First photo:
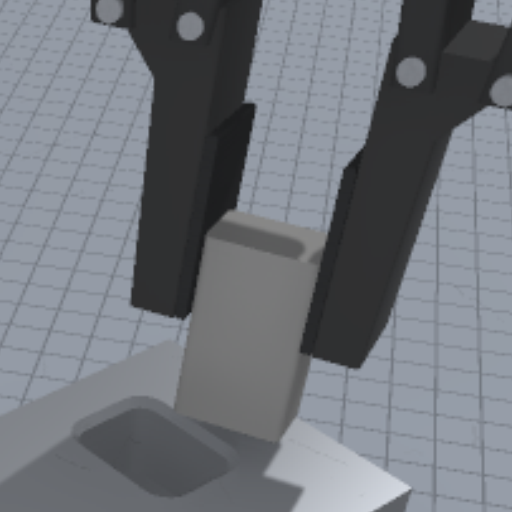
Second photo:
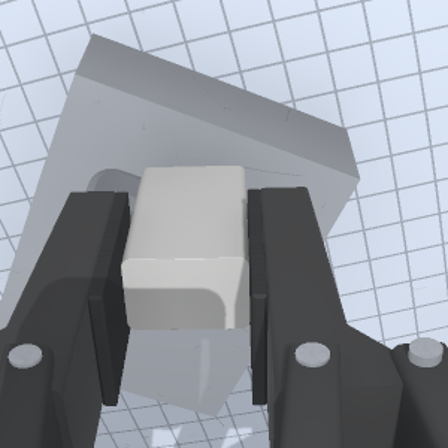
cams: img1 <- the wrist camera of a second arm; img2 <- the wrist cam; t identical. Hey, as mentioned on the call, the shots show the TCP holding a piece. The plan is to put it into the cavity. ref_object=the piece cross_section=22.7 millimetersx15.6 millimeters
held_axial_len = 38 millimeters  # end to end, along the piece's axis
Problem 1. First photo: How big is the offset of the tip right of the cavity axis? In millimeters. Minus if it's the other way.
15.3
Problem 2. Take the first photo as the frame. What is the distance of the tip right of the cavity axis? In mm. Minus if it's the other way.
15.3
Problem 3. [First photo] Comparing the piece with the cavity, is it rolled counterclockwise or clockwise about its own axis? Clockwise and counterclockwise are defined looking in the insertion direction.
counterclockwise
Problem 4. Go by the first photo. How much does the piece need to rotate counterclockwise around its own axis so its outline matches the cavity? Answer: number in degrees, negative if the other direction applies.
-24
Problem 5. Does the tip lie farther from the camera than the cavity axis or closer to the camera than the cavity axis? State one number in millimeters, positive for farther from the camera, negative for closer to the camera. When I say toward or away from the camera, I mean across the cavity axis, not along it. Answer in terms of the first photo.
7.4
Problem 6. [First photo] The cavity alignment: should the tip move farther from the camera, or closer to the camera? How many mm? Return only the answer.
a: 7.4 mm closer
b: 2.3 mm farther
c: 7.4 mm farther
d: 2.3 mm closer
a
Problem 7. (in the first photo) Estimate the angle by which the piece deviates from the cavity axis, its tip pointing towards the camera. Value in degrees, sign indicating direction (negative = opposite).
5
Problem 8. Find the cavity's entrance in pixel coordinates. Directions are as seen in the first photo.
(154, 444)
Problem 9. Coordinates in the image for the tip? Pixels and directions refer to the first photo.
(235, 411)
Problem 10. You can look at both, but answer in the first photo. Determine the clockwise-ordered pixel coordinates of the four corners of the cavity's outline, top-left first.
(71, 430), (143, 396), (239, 458), (166, 497)
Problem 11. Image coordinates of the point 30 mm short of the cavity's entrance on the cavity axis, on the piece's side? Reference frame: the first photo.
(172, 317)
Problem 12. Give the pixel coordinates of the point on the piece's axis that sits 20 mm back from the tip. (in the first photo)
(255, 322)
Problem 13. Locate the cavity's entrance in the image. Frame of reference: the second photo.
(144, 224)
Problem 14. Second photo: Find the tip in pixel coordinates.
(194, 198)
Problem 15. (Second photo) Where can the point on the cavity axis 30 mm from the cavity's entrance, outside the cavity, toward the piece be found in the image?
(130, 307)
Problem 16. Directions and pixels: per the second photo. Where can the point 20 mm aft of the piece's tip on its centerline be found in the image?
(190, 244)
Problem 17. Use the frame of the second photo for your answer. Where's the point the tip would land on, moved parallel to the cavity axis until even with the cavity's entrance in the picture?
(195, 184)
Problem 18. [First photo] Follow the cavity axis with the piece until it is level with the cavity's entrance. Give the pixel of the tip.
(231, 434)
